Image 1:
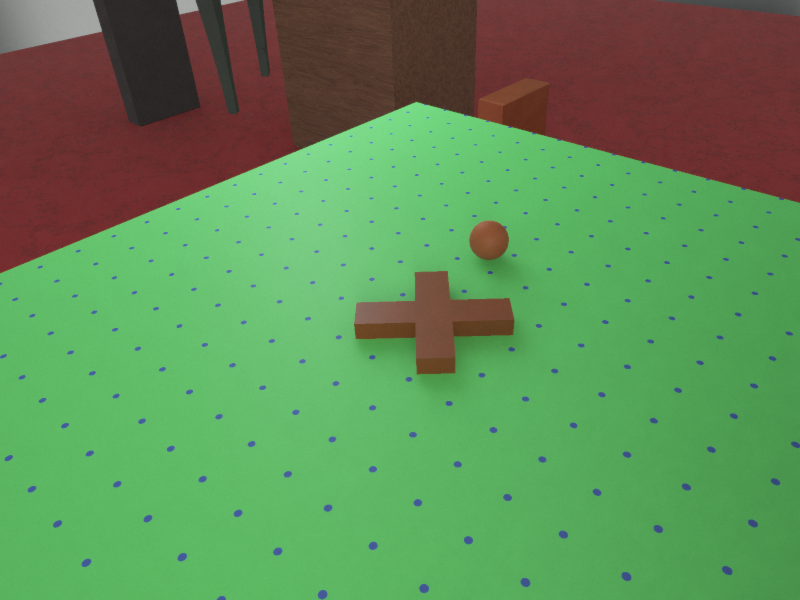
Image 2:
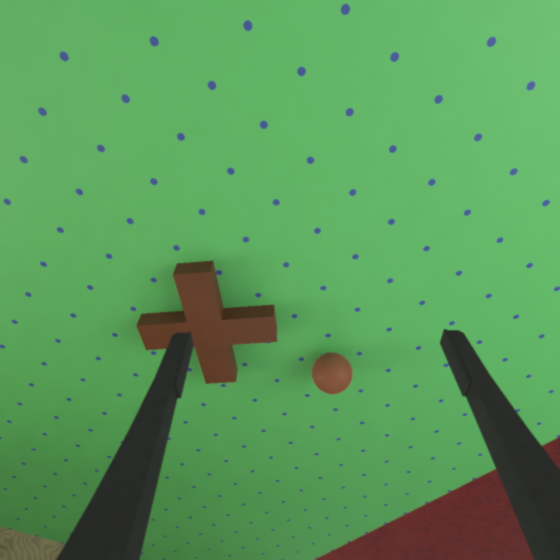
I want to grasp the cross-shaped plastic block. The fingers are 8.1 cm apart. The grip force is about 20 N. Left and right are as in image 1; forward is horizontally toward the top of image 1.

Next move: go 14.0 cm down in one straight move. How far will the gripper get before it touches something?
All the way
